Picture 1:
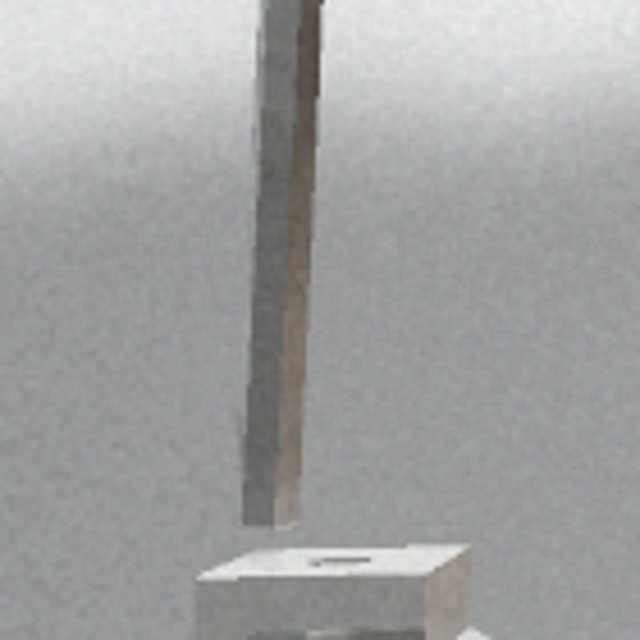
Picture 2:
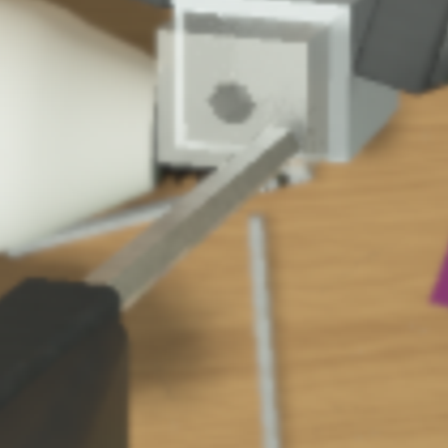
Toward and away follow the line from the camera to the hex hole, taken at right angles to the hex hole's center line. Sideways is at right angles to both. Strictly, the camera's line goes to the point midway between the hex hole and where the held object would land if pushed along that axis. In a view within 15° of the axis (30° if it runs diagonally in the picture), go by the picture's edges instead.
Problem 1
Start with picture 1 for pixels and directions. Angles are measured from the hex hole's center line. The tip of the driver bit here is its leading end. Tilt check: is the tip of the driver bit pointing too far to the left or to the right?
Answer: left
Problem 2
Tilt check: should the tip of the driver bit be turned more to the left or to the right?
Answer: right
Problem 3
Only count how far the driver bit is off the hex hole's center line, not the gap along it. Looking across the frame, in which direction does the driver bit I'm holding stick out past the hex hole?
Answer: To the left.
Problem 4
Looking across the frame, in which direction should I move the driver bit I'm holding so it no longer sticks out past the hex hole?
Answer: To the right.
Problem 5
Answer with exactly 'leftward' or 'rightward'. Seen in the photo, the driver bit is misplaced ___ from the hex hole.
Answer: leftward
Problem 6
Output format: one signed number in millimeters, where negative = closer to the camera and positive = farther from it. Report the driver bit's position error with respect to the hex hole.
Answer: 4.2
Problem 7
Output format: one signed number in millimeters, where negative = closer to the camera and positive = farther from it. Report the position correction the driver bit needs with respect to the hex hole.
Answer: -4.2
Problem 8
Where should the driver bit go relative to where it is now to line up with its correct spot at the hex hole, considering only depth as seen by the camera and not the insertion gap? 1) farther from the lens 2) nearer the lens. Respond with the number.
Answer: 2
